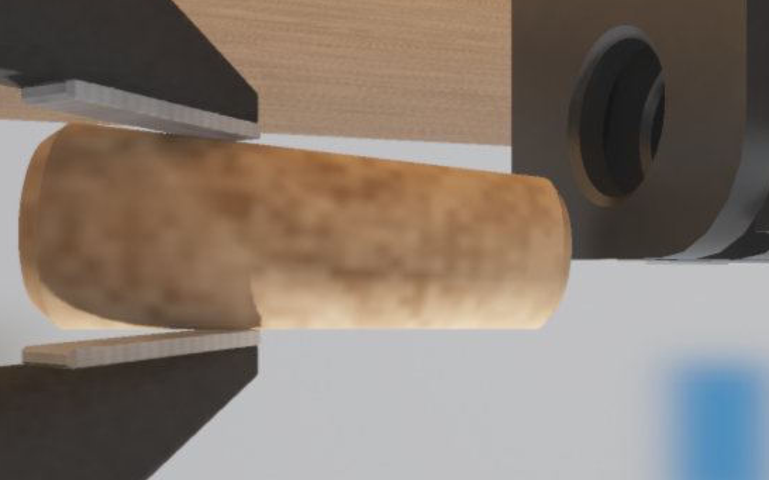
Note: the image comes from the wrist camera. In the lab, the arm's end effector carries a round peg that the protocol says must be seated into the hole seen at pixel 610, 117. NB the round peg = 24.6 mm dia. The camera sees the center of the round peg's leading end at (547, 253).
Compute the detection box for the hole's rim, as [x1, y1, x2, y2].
[571, 36, 657, 196]

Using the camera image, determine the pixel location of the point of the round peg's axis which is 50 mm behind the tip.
(175, 232)

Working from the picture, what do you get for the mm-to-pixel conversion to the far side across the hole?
3.3

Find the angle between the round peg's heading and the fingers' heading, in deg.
43°

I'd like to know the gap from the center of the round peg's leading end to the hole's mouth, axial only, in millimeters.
7.7 mm

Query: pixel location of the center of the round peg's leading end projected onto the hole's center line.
(568, 111)

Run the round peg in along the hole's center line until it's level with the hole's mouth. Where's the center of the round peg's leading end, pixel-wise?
(587, 254)

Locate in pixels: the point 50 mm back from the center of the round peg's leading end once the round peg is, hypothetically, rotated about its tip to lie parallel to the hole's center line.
(170, 248)

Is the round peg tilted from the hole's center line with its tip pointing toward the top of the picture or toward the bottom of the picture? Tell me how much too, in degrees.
Down, 2°

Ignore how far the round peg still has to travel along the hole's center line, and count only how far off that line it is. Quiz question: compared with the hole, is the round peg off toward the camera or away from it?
Away from it

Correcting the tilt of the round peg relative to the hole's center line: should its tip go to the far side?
Yes

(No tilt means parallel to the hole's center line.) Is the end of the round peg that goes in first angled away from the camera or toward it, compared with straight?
toward

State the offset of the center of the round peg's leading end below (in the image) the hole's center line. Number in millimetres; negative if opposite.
22.8
